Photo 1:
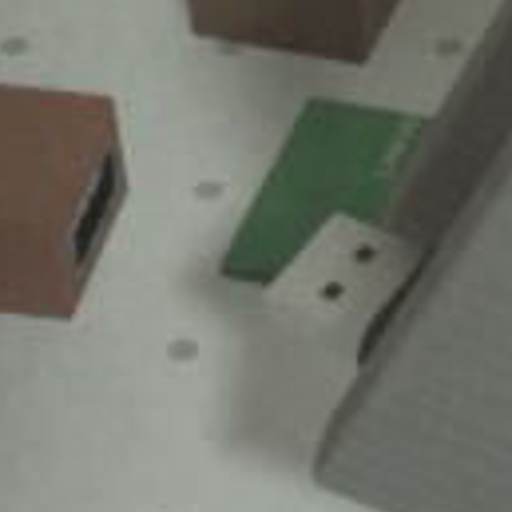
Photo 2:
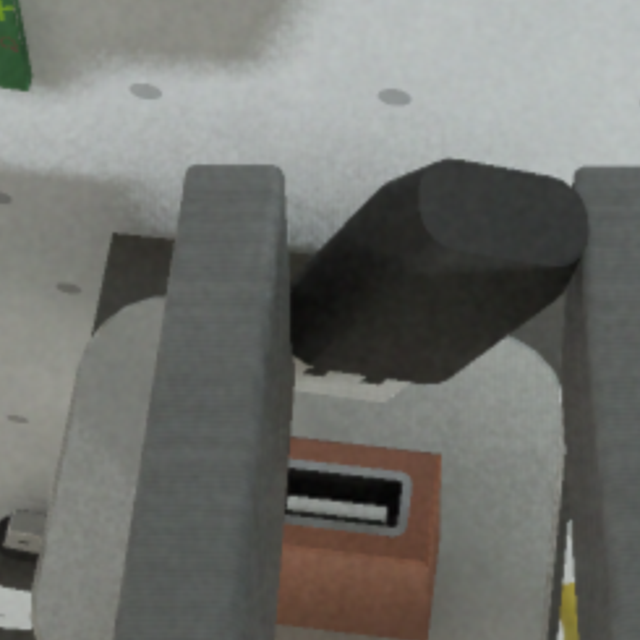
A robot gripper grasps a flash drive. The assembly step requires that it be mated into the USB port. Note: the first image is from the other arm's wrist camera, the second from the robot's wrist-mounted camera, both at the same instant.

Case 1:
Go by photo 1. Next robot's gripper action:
Swing the flash drive's tail end 15° toward the top of the picture and 17° away from the viewer, pivoting on its tip. Roll it 7° clockwise, as seen from its tail end. Shift the flash drive 3.2 mm toward the top of the picture and 4.6 mm toward the viewer. Then guide it straight in.
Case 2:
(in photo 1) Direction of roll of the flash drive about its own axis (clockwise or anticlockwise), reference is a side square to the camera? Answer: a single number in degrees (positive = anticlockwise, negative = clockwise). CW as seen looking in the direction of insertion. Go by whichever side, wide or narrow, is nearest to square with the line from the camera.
-34
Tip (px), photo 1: [302, 267]
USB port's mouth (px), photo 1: [94, 208]
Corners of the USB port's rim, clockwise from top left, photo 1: [109, 146], [116, 186], [78, 270], [71, 231]
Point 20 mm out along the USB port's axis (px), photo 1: [301, 232]
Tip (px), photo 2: [323, 371]
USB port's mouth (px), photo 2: [337, 497]
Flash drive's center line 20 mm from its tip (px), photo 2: [407, 297]
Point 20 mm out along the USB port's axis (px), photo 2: [328, 428]
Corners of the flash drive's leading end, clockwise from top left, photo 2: [260, 337], [386, 356], [385, 403], [257, 386]
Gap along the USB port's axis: 19.4 mm
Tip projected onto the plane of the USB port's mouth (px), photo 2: [332, 442]
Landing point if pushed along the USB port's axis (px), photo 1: [106, 244]
